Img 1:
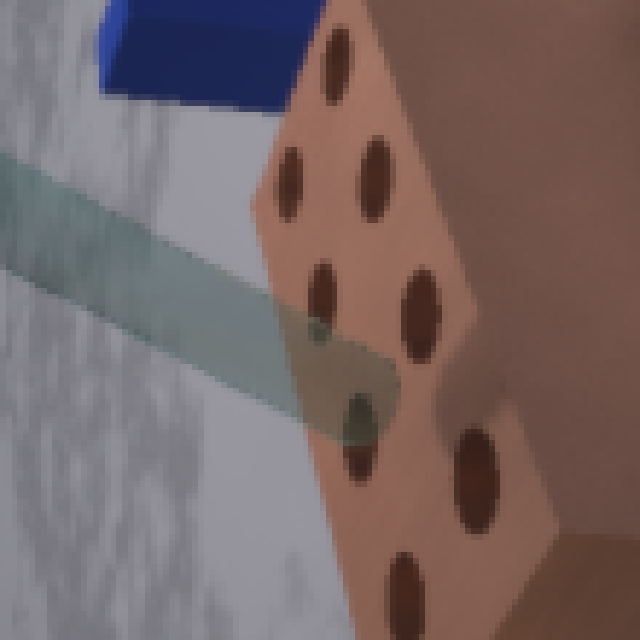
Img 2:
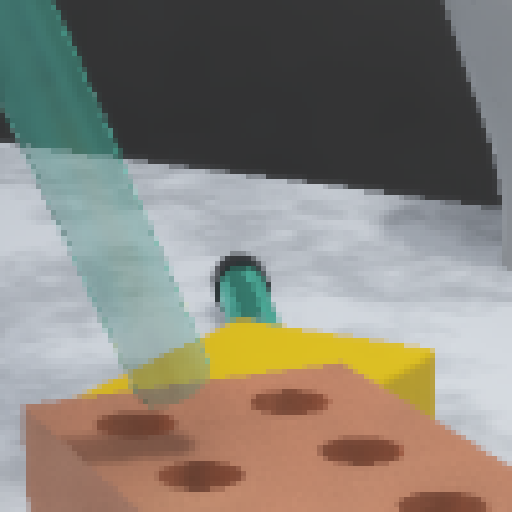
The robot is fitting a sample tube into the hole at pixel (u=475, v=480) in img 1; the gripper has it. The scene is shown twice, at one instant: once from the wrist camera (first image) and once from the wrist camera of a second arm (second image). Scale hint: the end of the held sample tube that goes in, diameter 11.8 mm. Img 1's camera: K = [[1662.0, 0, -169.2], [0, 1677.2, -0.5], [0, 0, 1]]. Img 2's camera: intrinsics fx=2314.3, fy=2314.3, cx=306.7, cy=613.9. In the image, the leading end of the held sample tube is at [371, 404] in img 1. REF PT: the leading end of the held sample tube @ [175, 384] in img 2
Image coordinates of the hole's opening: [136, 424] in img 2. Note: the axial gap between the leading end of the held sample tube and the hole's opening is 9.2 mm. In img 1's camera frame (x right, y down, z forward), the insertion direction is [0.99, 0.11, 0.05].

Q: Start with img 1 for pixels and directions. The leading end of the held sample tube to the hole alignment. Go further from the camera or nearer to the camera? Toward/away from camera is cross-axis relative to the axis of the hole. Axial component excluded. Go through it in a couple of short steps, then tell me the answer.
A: Img 1: tip at [371, 404], hole at [475, 480]
Img 2: tip at [175, 384], hole at [136, 424]
Let g be the gap along the axis, d the offset away from img 1's camera, and s the offset downward in img 1
s ≈ -7.7 mm
In img 1 it looks 12.0 mm out along the axis: 0.91 g + 0.42 d + 0.01 s = 12.0
In img 2 it looks 5.8 mm across the axis (right is positive): 0.94 d + 0.33 s = 5.8
Solving: g = 9.2 mm, d = 8.9 mm
=> nearer

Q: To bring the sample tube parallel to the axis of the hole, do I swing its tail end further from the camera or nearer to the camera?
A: further

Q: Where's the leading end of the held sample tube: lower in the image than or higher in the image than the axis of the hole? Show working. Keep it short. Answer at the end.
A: Tip at [371, 404], hole at [475, 480]
Gap along the axis ≈ 9.2 mm
Pushed straight in, it lands at [443, 411]
Its miss has a component of 65.8 px toward the top of the picture
Scale that way ≈ 8.6 px/mm
Offset = 65.8 / 8.6 = 7.7 mm
=> higher
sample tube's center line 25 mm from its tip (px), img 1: [207, 318]
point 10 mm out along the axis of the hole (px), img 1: [392, 472]
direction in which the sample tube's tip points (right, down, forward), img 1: [0.86, 0.46, 0.22]
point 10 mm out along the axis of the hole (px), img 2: [134, 359]
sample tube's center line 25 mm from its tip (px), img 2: [110, 239]
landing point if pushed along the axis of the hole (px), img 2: [176, 445]

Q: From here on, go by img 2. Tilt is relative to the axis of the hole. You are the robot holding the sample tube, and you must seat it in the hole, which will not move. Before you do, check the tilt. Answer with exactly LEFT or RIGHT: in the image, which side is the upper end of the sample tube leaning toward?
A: LEFT

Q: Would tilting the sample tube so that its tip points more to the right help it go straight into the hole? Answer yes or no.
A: no
